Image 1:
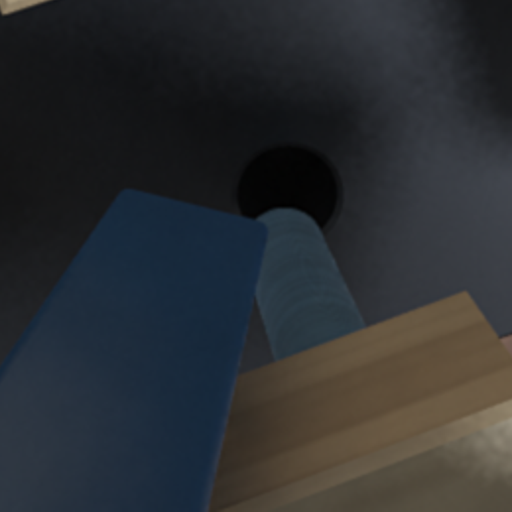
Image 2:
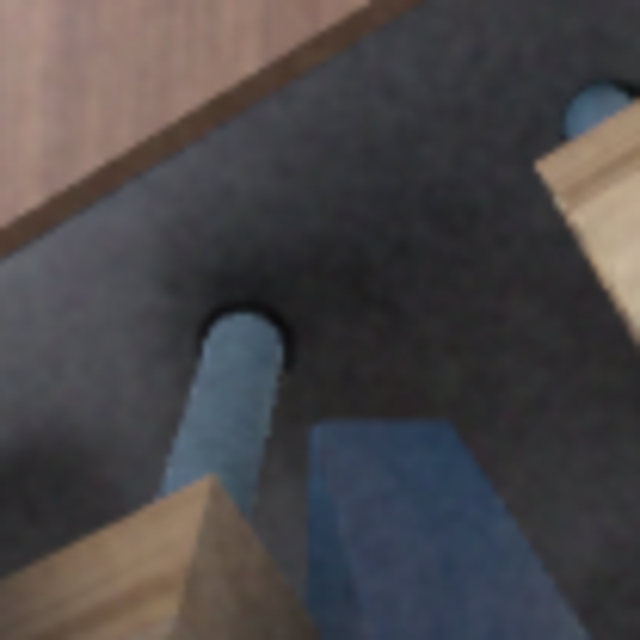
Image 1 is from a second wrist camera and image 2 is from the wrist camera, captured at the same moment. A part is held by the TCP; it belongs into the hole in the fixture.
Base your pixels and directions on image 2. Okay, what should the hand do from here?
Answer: Tilt the part's back end 3 deg right and 5 deg closer to the camera, pivoting on its tip. Shift the part 2 mm farther from the camera. Then push it straight in.
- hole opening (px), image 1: x=287, y=196
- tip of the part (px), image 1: x=283, y=247
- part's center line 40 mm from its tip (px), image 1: x=372, y=476
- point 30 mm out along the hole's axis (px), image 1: x=300, y=362
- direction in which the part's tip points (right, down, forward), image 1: [-0.16, -0.12, 0.98]
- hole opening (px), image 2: x=246, y=348
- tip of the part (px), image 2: x=244, y=350
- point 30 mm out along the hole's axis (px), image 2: x=232, y=494
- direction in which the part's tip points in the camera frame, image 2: [0.14, -0.26, 0.95]
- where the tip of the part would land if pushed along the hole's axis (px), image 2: x=246, y=326
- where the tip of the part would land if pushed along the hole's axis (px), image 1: x=281, y=219
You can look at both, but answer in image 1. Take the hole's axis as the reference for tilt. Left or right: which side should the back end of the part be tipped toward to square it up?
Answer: Left
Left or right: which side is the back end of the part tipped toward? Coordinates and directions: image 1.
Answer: Right
